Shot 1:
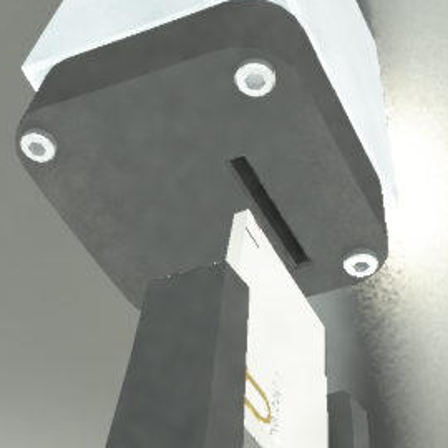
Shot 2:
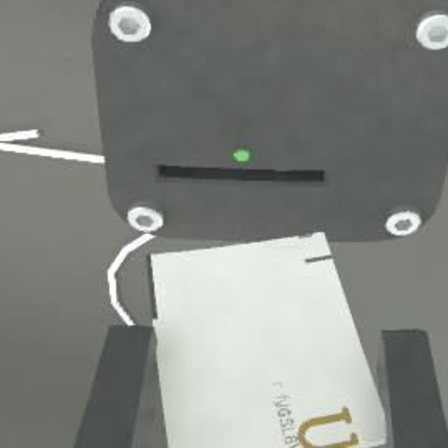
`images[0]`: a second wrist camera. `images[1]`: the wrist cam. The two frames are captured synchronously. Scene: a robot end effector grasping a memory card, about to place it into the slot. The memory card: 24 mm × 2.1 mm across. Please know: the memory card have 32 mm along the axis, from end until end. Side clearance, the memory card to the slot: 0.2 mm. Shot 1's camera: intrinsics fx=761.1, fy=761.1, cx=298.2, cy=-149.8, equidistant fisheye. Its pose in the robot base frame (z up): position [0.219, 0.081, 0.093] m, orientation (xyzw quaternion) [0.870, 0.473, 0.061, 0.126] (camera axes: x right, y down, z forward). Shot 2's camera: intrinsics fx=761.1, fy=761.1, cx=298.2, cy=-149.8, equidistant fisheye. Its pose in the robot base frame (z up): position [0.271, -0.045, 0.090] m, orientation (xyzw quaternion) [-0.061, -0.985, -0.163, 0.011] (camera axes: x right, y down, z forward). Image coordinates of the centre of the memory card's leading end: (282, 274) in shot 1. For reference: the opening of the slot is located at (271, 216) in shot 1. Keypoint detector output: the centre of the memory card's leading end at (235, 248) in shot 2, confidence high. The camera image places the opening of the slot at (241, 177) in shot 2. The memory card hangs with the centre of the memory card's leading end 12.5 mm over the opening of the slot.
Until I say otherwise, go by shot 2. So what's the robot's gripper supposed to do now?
Swing the memory card's rear end 10° to the left and 4° nearer to the camera, pivoting on its leading end. Turn it 3° clockwise, as seen from its rear end. Move the memory card 1 mm to the right and 2 mm nearer to the camera. Then push it straight in.
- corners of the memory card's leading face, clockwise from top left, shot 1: (234, 213), (248, 208), (326, 329), (313, 333)
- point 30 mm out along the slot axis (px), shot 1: (261, 375)
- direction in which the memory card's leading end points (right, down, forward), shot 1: [0.02, -0.09, 1.00]
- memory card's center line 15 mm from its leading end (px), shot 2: (255, 340)
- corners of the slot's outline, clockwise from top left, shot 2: (157, 167), (325, 172), (324, 184), (158, 179)
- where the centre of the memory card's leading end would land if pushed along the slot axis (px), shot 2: (237, 186)
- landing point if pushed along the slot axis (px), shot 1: (284, 215)
